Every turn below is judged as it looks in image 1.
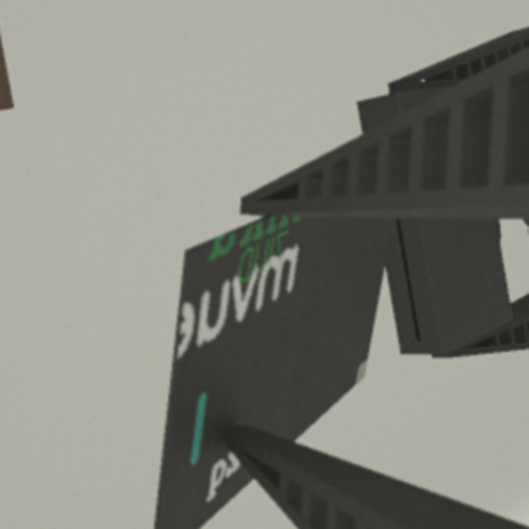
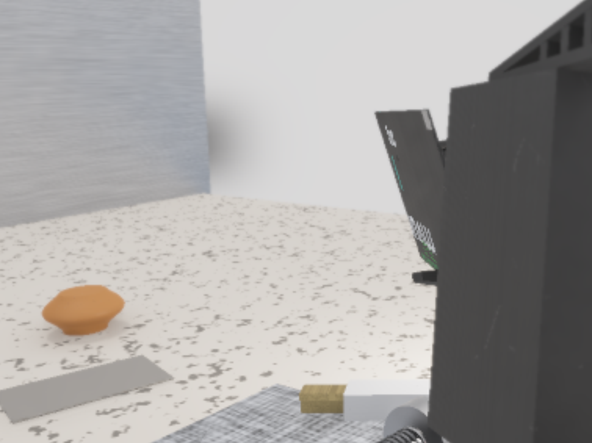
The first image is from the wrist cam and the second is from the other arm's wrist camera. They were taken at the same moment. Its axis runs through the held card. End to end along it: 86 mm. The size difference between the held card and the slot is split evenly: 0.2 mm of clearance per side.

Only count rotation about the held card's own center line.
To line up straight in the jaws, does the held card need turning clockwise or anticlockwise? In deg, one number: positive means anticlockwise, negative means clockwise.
13
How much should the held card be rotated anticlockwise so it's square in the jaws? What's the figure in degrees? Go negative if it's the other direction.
13
